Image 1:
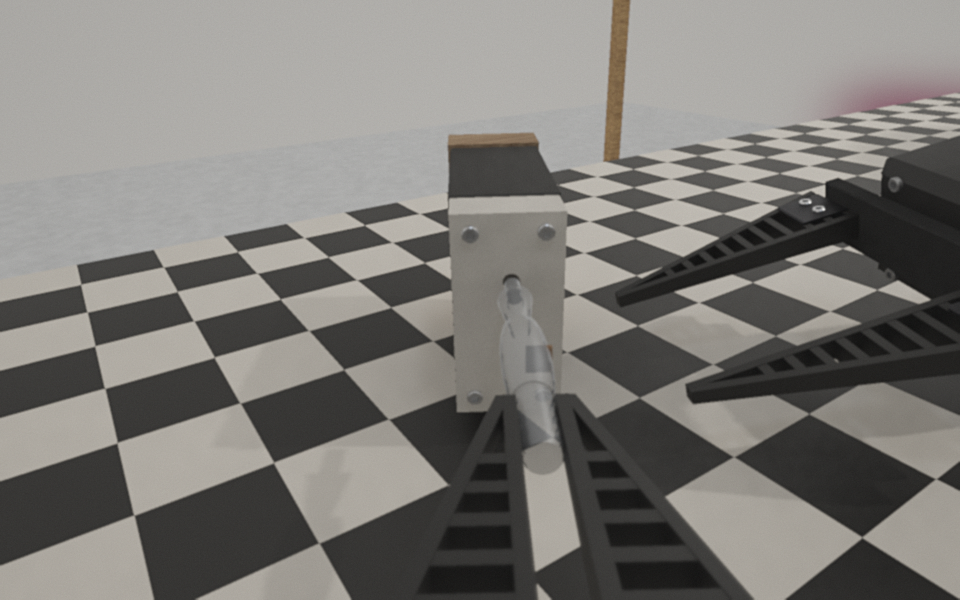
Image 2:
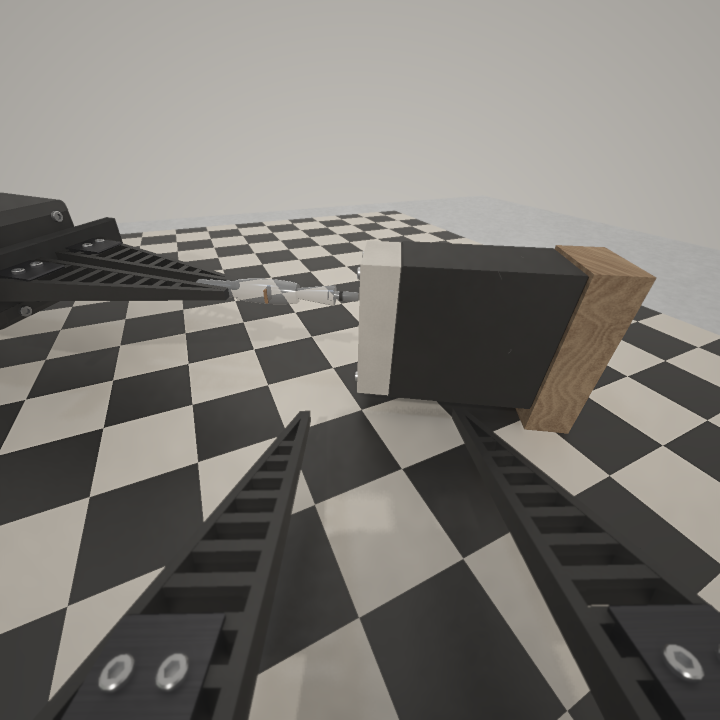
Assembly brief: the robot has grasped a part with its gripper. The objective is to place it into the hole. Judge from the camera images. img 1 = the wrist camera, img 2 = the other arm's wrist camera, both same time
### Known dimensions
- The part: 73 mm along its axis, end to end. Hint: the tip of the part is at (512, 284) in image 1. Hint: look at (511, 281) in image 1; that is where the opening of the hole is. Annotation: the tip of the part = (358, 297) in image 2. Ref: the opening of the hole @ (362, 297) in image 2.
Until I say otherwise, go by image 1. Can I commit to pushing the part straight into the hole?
Yes. It's lined up and straight, so guide it straight in.
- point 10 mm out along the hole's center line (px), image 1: (514, 297)
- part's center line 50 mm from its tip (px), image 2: (248, 290)
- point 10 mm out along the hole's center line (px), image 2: (339, 296)
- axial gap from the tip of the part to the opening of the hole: 2 mm
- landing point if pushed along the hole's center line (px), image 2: (362, 297)
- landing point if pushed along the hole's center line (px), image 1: (511, 281)
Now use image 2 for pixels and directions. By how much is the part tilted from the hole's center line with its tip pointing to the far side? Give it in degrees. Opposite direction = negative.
0
